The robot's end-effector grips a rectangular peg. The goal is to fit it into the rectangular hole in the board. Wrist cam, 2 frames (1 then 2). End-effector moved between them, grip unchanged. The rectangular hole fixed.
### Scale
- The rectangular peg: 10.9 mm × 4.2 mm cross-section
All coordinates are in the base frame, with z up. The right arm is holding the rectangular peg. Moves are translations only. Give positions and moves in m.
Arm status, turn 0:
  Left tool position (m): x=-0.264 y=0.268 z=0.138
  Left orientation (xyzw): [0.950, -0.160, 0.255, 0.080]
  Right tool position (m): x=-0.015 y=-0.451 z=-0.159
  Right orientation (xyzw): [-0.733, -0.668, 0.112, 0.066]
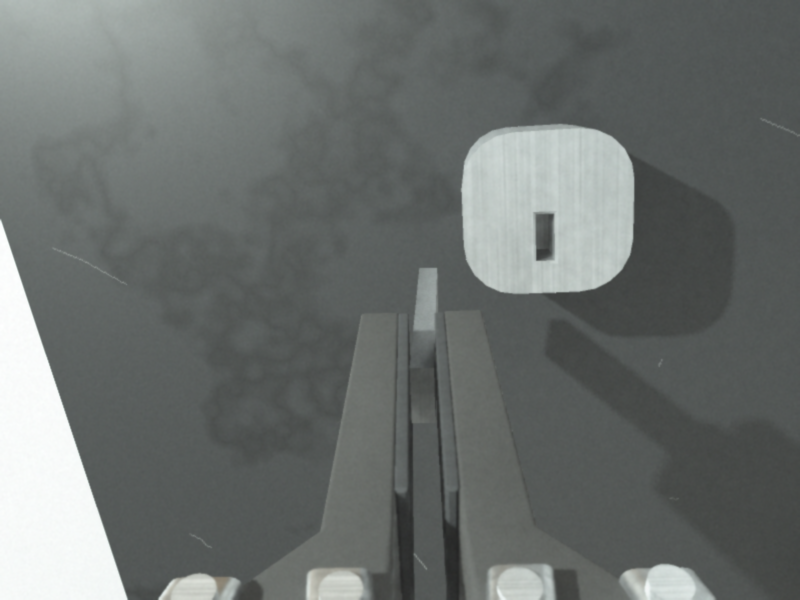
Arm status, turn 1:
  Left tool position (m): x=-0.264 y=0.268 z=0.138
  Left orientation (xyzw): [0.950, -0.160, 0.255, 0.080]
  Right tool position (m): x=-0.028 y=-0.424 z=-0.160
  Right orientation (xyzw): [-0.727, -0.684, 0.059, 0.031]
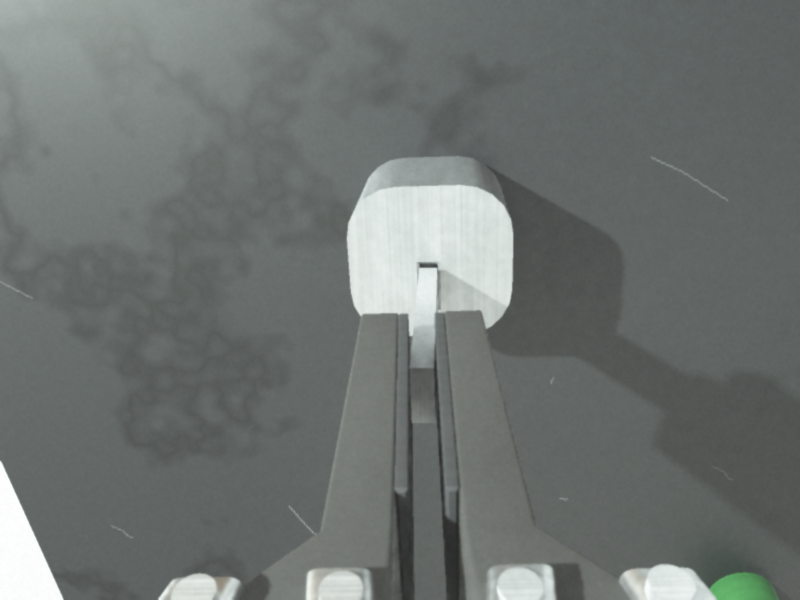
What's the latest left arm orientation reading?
[0.950, -0.160, 0.255, 0.080]
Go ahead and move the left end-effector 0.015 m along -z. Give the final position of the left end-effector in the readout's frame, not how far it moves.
x=-0.264 y=0.268 z=0.123
